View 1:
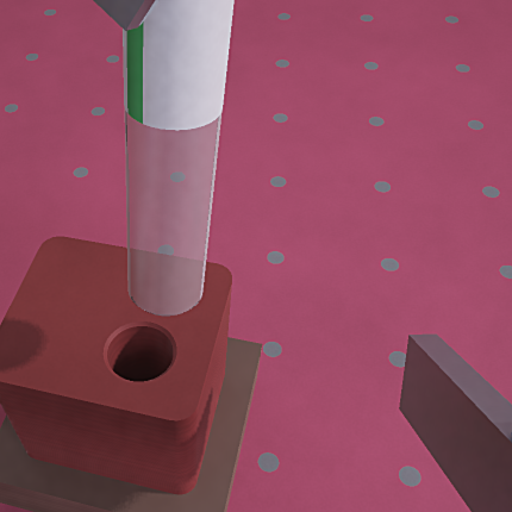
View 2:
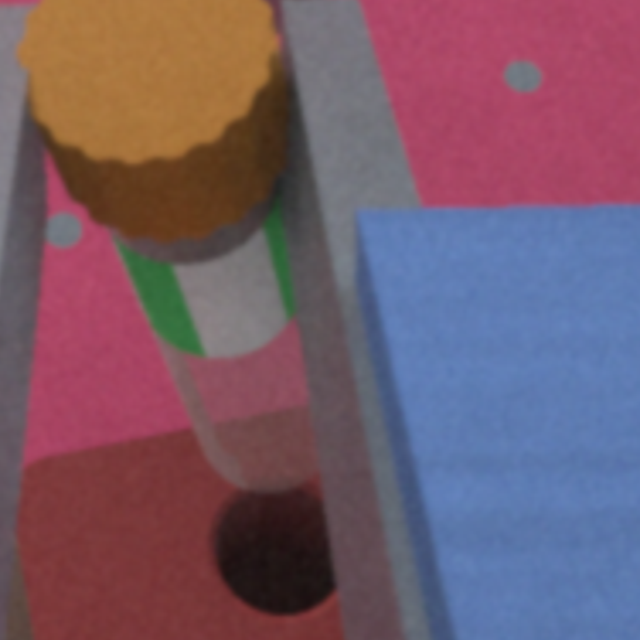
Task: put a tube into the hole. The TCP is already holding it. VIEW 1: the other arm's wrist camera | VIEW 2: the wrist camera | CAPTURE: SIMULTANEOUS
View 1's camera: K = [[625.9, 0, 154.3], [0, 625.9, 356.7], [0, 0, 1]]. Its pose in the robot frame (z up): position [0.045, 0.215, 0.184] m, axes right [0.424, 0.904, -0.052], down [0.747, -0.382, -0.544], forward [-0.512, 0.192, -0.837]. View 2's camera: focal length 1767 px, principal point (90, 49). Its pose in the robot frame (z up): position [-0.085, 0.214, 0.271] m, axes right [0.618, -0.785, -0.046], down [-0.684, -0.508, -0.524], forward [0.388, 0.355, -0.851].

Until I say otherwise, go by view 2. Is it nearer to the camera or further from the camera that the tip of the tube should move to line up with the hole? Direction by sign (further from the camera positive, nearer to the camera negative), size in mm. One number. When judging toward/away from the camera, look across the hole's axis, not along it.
-6.0
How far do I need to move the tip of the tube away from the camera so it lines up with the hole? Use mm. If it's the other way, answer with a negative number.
-6.0
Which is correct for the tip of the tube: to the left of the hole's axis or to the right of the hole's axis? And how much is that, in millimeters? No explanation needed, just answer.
Left, 3.2 mm
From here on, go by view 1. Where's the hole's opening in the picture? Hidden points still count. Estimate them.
(140, 351)
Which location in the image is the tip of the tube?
(165, 292)
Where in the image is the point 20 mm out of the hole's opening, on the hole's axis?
(132, 296)
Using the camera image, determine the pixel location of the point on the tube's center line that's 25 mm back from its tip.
(169, 183)
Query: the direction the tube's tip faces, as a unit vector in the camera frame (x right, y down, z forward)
[-0.02, 0.65, 0.76]
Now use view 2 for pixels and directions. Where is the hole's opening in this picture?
(281, 547)
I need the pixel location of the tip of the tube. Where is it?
(268, 427)
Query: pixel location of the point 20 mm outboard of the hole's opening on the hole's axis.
(289, 494)
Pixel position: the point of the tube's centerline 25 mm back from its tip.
(239, 338)
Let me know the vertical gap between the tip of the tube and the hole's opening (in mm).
22.6 mm
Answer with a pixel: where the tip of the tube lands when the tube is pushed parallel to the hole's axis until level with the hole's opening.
(261, 492)
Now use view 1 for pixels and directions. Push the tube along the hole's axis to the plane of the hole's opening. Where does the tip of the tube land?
(169, 354)
